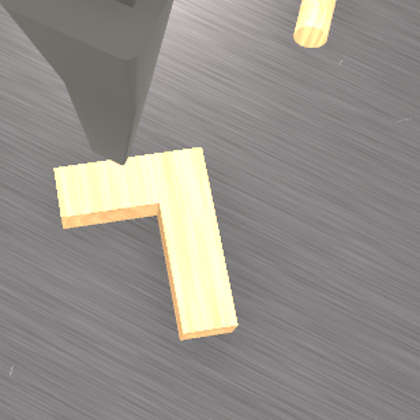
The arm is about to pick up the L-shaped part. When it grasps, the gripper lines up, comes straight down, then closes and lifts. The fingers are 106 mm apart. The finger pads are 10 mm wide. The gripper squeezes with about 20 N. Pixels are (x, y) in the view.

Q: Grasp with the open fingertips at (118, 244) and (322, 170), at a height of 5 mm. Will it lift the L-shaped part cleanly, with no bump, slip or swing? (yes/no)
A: yes
